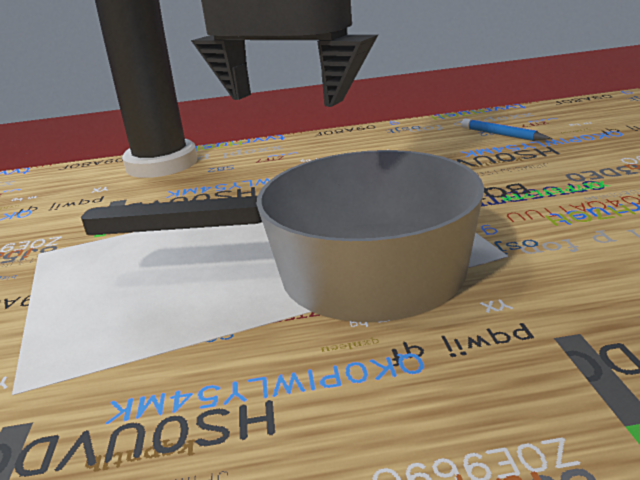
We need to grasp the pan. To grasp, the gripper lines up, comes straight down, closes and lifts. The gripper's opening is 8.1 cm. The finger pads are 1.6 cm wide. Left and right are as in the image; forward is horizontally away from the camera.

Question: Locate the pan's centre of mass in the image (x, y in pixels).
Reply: (361, 240)
